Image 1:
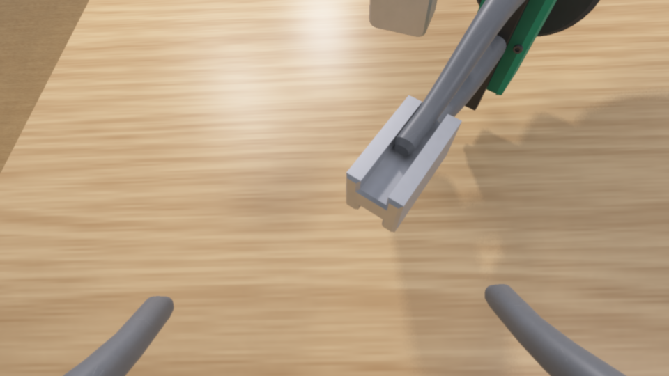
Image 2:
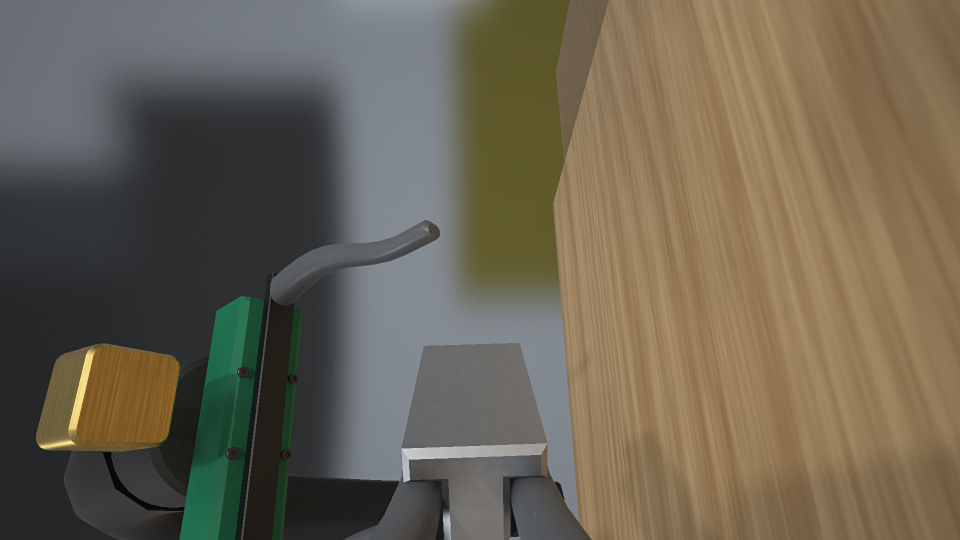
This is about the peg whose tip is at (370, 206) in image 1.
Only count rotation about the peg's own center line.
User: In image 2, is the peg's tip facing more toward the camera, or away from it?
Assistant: Away
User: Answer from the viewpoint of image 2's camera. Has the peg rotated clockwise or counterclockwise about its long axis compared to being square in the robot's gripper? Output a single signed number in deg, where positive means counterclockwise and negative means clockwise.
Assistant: 0
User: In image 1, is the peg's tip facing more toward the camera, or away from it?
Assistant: Toward
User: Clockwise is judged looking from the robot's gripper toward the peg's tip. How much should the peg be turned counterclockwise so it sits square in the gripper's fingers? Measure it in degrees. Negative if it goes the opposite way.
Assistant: 0
